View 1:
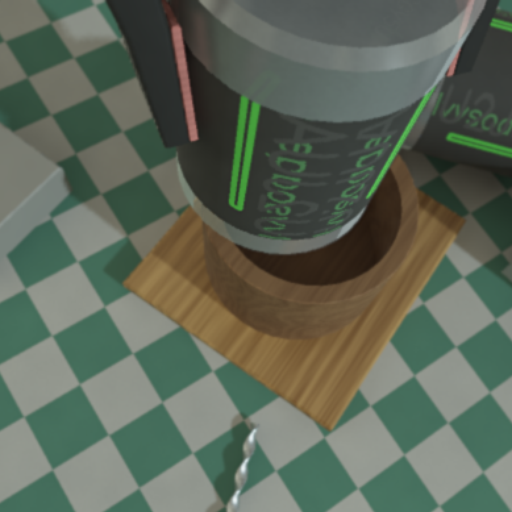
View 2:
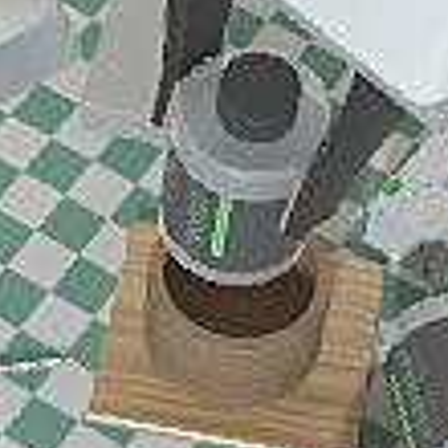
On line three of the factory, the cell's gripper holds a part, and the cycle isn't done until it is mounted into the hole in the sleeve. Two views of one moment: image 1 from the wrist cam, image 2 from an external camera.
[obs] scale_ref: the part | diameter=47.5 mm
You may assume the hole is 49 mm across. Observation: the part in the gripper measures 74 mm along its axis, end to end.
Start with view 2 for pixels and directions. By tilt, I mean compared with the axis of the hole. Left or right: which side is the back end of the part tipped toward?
Right

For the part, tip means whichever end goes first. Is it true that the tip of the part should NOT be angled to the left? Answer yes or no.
yes

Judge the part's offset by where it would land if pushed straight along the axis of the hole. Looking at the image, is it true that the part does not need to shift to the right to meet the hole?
No

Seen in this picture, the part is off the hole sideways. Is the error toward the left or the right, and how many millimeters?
Toward the left, 4.4 mm

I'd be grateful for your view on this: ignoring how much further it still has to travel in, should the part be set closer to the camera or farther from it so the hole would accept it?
closer

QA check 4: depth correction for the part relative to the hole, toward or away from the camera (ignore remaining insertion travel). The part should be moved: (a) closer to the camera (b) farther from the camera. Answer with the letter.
a

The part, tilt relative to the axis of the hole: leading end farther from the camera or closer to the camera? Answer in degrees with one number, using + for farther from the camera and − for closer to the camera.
+1.7

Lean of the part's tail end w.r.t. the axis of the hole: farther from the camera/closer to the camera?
Closer

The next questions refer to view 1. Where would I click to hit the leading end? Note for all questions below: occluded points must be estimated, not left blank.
(276, 168)

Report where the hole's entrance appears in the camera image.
(312, 199)

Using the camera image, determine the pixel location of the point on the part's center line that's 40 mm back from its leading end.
(307, 42)

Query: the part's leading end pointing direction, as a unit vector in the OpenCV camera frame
[-0.15, 0.31, 0.94]

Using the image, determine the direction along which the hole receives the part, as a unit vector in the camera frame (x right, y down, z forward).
[-0.10, 0.30, 0.95]

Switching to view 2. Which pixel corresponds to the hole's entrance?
(240, 272)

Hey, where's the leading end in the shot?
(233, 223)

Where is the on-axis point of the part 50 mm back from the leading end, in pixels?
(251, 132)

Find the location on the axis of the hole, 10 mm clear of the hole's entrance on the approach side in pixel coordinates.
(243, 254)

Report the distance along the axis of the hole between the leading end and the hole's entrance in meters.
0.0119 m

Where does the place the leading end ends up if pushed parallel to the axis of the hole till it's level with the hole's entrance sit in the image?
(230, 244)

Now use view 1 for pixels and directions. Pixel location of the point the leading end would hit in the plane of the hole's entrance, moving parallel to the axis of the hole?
(271, 192)
